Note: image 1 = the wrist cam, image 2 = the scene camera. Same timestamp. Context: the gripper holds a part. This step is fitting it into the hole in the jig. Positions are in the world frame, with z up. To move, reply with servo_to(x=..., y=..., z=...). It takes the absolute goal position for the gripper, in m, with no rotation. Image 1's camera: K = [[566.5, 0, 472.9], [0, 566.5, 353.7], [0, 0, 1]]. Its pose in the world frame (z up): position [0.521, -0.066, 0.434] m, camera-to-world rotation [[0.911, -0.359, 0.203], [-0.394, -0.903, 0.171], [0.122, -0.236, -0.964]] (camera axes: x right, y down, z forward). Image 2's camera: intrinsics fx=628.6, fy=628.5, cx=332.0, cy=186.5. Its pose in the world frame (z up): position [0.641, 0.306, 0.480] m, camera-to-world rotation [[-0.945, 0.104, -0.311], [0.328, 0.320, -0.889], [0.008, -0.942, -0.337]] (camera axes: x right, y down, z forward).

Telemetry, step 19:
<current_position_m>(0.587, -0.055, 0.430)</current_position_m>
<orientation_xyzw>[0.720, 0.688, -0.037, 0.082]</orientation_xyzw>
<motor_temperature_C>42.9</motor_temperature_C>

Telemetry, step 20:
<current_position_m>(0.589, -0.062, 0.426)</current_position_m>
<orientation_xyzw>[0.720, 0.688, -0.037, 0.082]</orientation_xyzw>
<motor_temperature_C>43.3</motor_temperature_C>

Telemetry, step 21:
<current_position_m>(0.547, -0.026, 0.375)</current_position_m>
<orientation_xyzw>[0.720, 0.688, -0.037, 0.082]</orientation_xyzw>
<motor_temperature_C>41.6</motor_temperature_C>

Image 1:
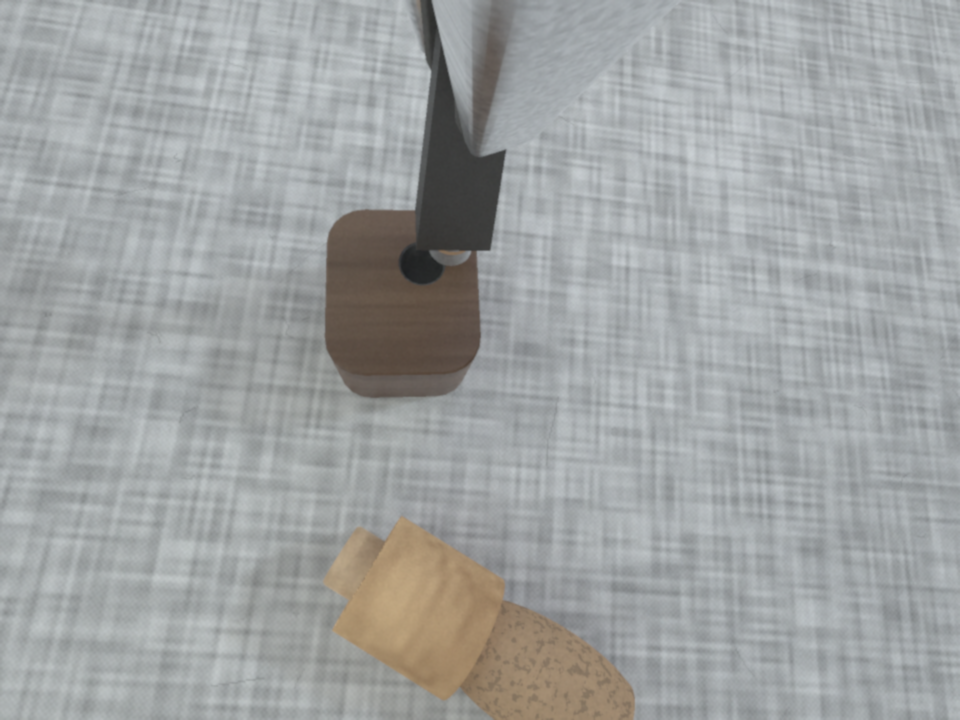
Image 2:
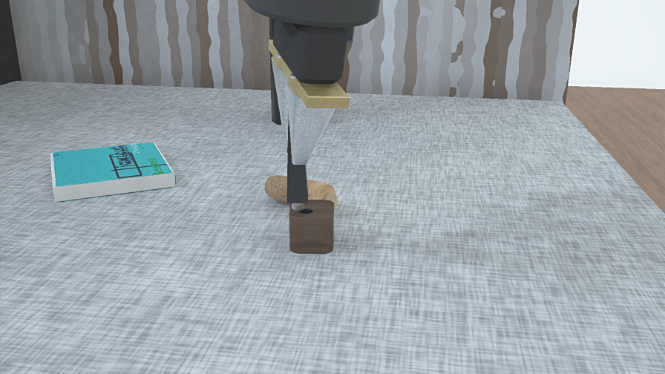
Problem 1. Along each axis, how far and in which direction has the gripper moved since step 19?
(-0.040, 0.029, -0.055)

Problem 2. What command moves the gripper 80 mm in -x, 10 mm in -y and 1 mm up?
servo_to(x=0.467, y=-0.036, z=0.376)

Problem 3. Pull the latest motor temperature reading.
41.6 C
